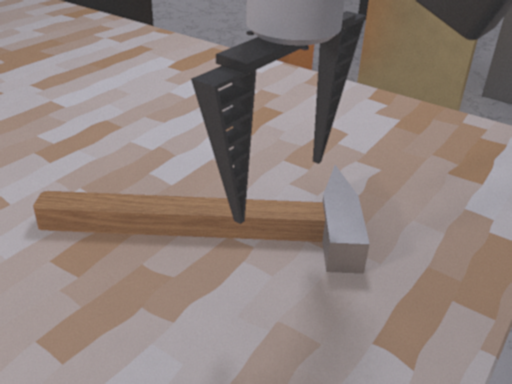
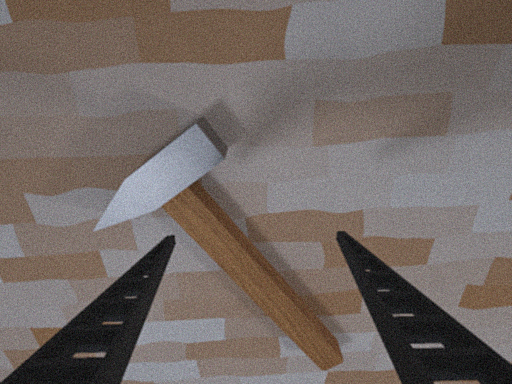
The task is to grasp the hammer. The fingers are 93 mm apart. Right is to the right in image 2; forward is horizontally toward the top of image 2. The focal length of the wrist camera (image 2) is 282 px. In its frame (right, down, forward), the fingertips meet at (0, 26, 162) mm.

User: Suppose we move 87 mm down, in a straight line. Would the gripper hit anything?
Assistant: Yes.

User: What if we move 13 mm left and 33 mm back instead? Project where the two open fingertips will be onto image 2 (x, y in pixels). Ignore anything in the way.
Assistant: (161, 284) and (310, 280)

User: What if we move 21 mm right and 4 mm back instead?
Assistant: (211, 245) and (370, 241)

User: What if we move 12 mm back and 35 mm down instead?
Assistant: (189, 226) and (320, 223)
